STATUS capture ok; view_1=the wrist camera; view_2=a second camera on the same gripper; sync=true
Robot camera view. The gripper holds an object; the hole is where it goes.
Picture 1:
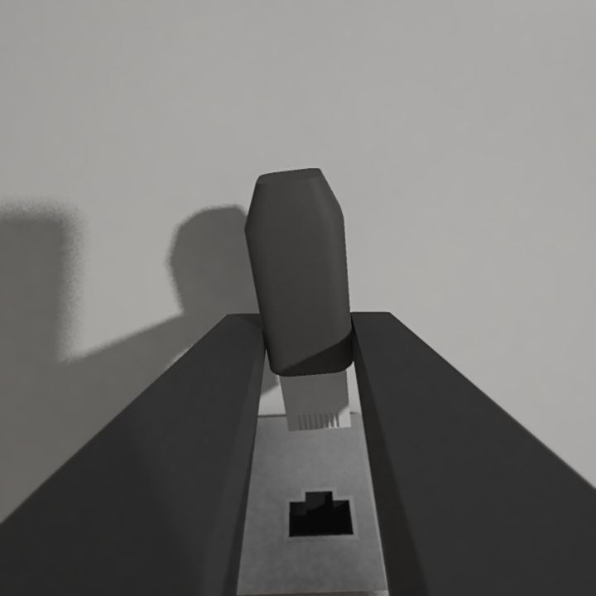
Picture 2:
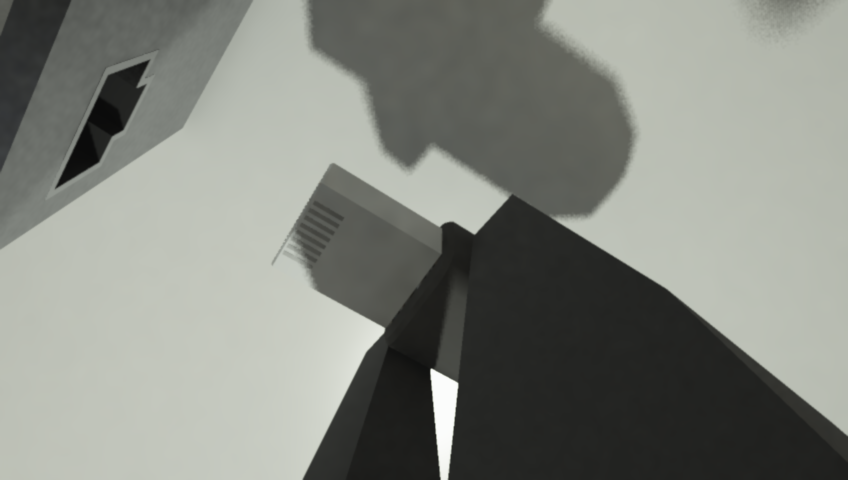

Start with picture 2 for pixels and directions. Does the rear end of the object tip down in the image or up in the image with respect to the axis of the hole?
up
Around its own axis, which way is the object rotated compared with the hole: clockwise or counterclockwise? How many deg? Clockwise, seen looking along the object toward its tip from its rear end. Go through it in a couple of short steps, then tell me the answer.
Across its tip, its midline runs from [277, 251] to [326, 171]
Matched to the hole, that would run from [278, 251] to [325, 171]
So it's rolled about 1° clockwise
Answer: 1° clockwise
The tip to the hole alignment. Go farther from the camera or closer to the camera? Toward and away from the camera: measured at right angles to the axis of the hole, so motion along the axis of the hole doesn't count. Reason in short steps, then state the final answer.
Picture 2: tip at [301, 212], hole at [102, 123]
Picture 1: tip at [319, 417], hole at [320, 517]
Let g be the gap along the axis, d the offset away from picture 2's camera, and s the offset downward in picture 2
s ≈ -3.1 mm
In picture 2 it looks 20.2 mm out along the axis: 0.96 g + 0.27 d + 0.01 s = 20.2
In picture 1 it looks 17.1 mm out along the axis: 0.56 g + 0.73 d - 0.4 s = 17.1
Solving: g = 19.1 mm, d = 7.1 mm
Answer: closer
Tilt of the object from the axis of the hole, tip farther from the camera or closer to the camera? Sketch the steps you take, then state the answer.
Tip at [301, 212]
20 mm back along its center line: [451, 299]
If it were straight, that would be at [445, 306]
The difference has a component of 1.6 px closer to the camera
At about 2.74 px/mm, that's 1.6 / 2.74 = 0.6 mm
Its rear end leans asin(0.6 / 20) = 2° that way, so its tip points farther from the camera
Answer: farther
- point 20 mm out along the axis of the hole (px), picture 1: [316, 445]
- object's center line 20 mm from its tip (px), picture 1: [308, 330]
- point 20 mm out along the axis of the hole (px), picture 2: [295, 244]
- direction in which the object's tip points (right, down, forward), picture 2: [-0.84, -0.50, -0.23]
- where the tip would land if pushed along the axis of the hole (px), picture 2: [140, 108]
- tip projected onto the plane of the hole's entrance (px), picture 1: [321, 483]
